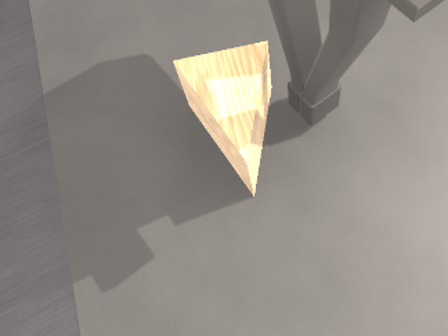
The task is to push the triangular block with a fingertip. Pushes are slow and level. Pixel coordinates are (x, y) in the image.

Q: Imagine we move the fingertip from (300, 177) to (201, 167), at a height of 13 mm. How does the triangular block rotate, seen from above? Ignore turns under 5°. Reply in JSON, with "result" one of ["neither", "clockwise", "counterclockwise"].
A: {"result": "clockwise"}

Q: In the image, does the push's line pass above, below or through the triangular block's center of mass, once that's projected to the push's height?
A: Below it
